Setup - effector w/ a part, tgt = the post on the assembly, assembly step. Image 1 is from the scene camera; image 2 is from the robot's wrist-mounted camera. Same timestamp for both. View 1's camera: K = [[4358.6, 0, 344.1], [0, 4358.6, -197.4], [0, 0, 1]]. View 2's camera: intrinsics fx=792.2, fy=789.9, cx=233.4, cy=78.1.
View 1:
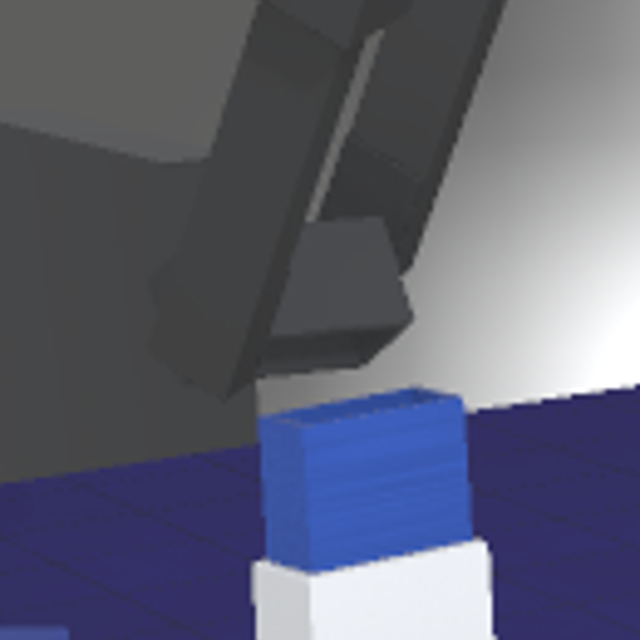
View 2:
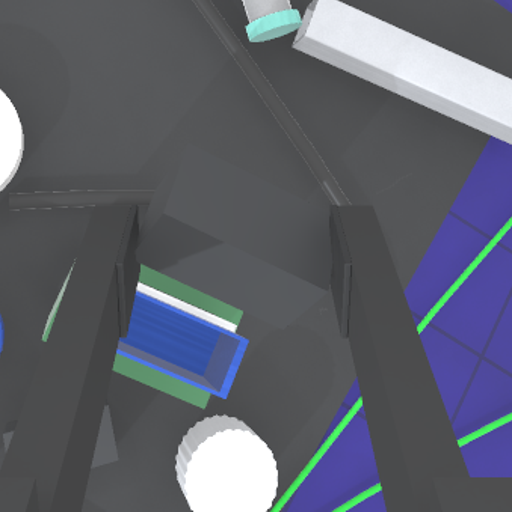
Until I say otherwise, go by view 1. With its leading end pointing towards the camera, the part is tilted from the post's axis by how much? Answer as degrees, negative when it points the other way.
29

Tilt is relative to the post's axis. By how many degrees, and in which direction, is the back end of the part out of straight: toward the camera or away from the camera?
29°, away from the camera

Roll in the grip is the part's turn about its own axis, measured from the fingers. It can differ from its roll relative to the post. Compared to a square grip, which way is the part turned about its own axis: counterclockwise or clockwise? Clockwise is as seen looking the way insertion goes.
Clockwise

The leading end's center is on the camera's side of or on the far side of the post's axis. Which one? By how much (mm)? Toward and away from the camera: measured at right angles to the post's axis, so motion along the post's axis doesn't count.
Far side, 16.5 mm

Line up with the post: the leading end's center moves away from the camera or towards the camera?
Towards

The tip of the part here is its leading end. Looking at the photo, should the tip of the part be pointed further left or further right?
It should be pointed further left.

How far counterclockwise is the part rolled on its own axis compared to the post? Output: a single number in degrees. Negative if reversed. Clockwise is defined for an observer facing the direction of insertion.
0
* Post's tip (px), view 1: (361,406)
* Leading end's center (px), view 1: (297,354)
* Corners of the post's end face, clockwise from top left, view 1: (258,415), (417,386), (463,396), (302,426)
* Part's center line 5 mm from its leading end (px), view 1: (288,326)
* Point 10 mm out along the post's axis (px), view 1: (357,342)
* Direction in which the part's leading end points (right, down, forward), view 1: [0.28, 0.86, -0.42]
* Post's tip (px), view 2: (173,342)
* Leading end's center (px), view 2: (217,258)
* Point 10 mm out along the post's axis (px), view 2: (180,347)
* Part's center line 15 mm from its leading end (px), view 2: (248,224)
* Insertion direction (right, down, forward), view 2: [-0.20, 0.21, 0.96]
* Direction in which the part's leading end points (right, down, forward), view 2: [-0.43, 0.61, 0.67]
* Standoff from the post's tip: 5.8 mm
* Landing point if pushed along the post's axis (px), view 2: (212,258)
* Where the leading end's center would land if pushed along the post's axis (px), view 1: (299,390)
